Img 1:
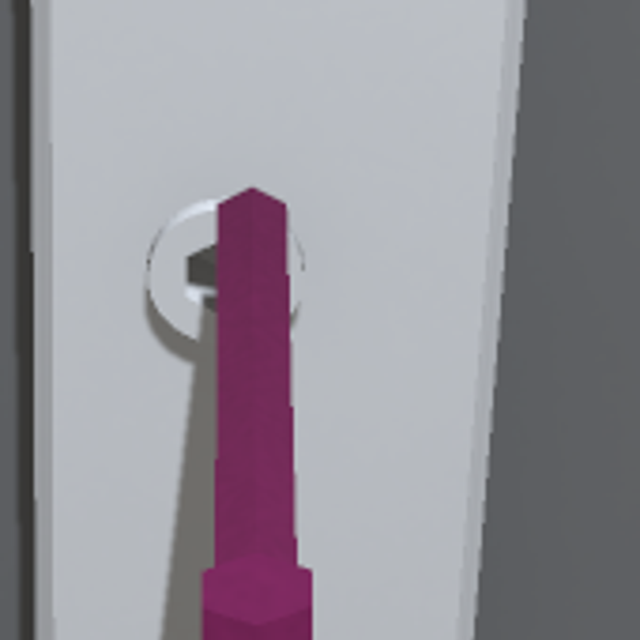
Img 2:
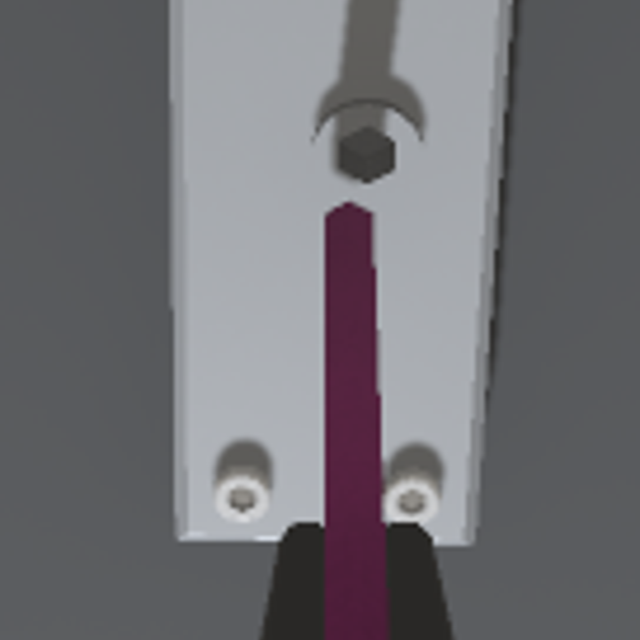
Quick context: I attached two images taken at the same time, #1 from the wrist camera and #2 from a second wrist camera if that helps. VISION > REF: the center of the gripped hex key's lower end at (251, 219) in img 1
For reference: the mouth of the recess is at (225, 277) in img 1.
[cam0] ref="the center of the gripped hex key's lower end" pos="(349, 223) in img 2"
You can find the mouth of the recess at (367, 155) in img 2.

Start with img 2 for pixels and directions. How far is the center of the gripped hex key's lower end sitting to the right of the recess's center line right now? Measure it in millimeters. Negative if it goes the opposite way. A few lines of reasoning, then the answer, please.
Tip at (349, 223), recess at (367, 155)
Gap along the axis ≈ 2.1 mm
Pushed straight in, it lands at (349, 211)
Its miss has a component of 19.5 px to the left
Scale that way ≈ 13.47 px/mm
Offset = 19.5 / 13.47 = 1.4 mm
So: -1.4

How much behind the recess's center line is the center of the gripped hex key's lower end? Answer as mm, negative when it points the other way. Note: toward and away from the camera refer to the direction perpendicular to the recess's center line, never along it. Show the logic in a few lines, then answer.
Img 2: tip at (349, 223), recess at (367, 155)
Img 1: tip at (251, 219), recess at (225, 277)
Let g be the gap along the axis, d the offset away from img 2's camera, and s the offset to the right in img 2
s ≈ -1.4 mm
In img 2 it looks 5.0 mm out along the axis: 0.41 g + 0.91 d + 0.01 s = 5.0
In img 1 it looks -2.9 mm out along the axis: 0.5 g - 0.87 d + 0.02 s = -2.9
Solving: g = 2.2 mm, d = 4.5 mm
So: 4.5

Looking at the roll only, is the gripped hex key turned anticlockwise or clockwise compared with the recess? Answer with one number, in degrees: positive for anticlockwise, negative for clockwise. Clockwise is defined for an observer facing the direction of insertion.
2

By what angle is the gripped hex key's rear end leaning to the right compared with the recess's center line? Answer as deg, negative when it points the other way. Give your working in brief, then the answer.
Tip at (349, 223)
50 mm back along its center line: (356, 612)
If it were straight, that would be at (356, 611)
The difference has a component of 0.2 px to the right
At about 17.64 px/mm, that's 0.2 / 17.64 = 0.0 mm
Its rear end leans asin(0.0 / 50) = 0° that way
So: 0
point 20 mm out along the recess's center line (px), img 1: (225, 490)
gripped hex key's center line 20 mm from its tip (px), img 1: (254, 432)
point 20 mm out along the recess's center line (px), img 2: (371, 280)
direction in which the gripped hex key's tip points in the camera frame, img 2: [0.00, -0.54, 0.84]
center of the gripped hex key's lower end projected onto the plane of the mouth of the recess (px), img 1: (251, 199)
